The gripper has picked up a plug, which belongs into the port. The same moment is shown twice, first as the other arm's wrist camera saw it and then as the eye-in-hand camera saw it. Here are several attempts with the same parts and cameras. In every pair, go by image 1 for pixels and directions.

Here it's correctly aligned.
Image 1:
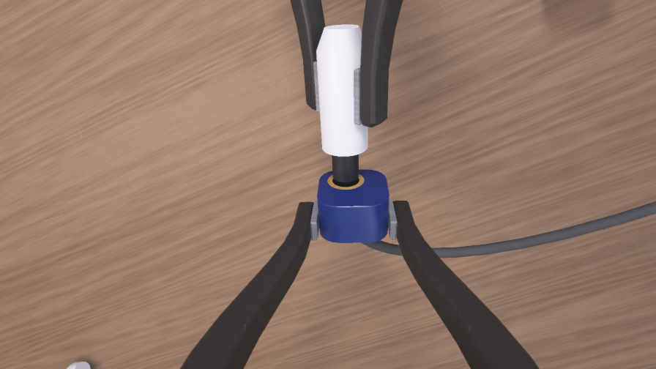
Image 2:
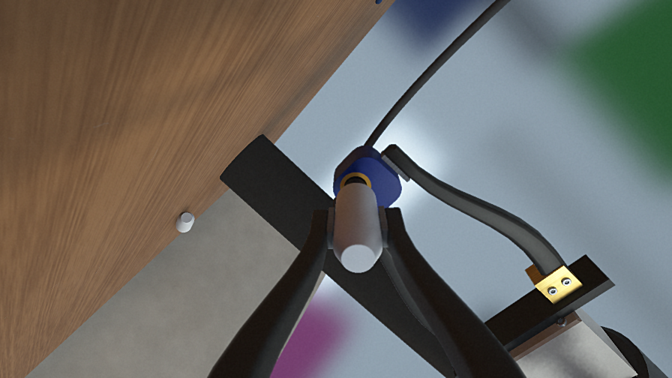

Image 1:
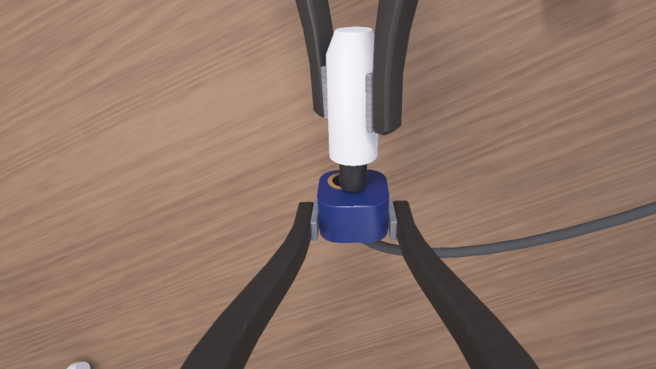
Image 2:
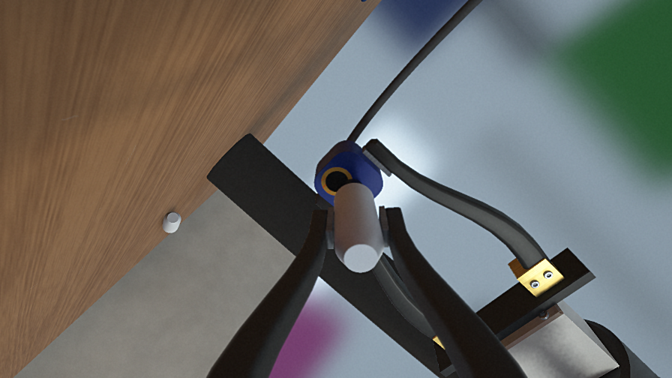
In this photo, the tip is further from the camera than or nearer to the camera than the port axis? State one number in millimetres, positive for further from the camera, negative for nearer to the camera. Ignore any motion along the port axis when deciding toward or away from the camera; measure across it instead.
-7.0
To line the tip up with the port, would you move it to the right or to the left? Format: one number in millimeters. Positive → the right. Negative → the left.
-2.7
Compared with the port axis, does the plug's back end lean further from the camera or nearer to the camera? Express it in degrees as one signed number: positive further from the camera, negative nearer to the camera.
-1
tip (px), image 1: x=353, y=187
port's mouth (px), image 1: x=345, y=180
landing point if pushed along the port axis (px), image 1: x=353, y=189
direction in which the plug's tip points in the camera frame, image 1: [0.03, 0.86, 0.51]

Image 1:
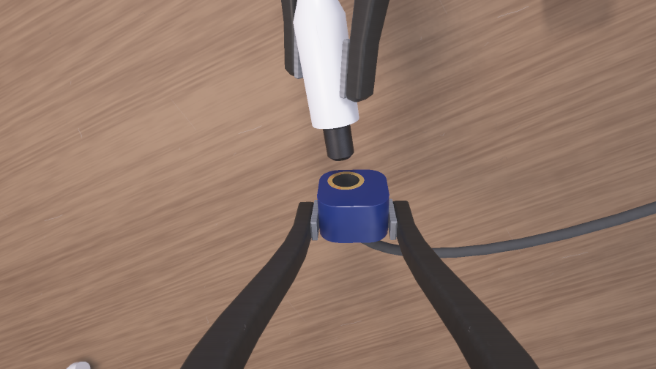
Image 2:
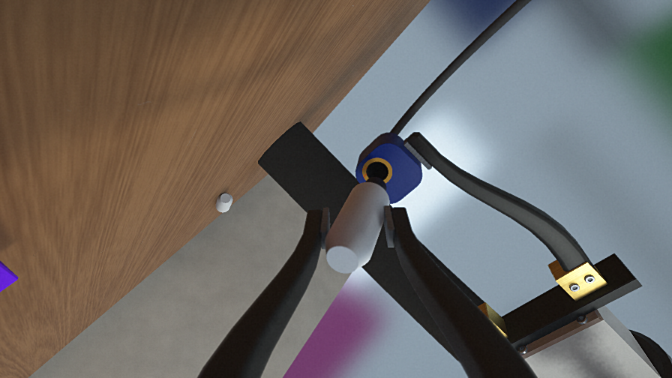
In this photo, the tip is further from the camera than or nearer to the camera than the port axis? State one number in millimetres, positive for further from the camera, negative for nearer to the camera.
-1.4
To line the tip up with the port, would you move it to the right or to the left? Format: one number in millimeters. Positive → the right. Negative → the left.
1.5
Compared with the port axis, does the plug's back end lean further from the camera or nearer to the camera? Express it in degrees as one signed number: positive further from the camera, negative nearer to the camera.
5
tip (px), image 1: x=341, y=157
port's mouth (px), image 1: x=345, y=180
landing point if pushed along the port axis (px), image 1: x=342, y=182
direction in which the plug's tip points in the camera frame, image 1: [0.16, 0.90, 0.41]

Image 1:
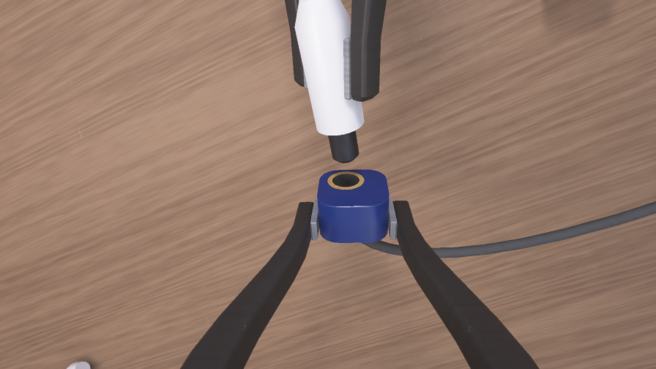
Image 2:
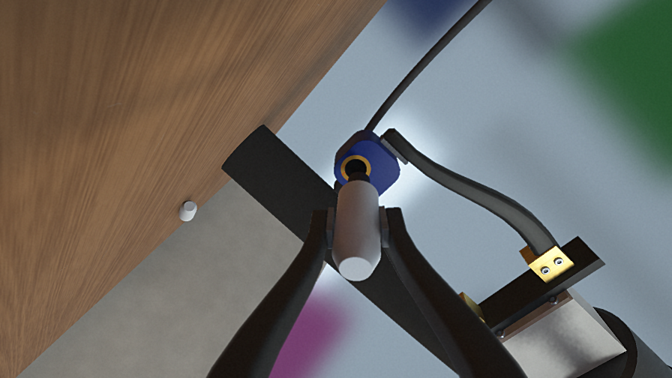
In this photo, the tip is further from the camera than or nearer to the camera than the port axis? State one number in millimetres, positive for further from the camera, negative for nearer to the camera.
-1.4
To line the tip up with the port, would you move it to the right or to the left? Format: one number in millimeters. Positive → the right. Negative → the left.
-0.4
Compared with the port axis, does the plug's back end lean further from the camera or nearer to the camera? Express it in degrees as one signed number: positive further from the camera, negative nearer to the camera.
-4
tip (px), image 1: x=346, y=158
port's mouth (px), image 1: x=345, y=180
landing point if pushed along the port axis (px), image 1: x=346, y=182
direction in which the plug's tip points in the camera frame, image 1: [0.18, 0.82, 0.54]

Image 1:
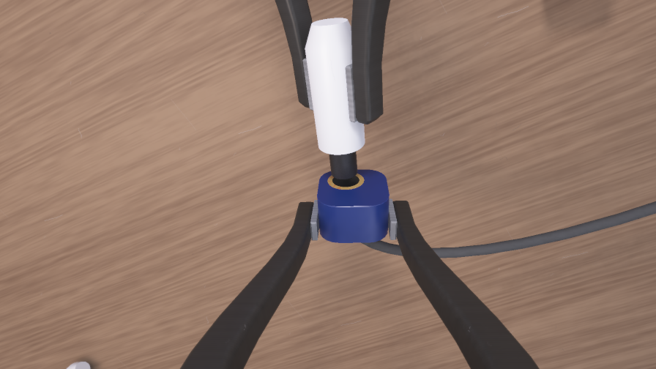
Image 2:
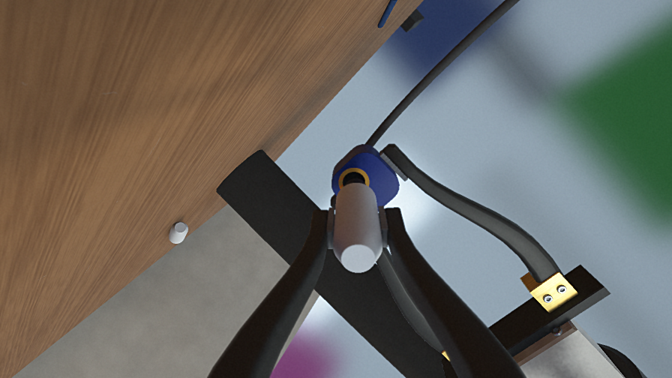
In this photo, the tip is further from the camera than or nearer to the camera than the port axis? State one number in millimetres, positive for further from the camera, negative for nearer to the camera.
-1.4
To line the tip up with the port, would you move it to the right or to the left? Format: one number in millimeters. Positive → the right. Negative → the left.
0.4
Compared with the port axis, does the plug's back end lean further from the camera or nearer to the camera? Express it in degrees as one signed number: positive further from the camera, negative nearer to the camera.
-4
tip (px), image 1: x=344, y=175
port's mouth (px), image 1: x=345, y=180
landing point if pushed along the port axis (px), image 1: x=344, y=182
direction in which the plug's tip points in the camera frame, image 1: [0.11, 0.83, 0.55]
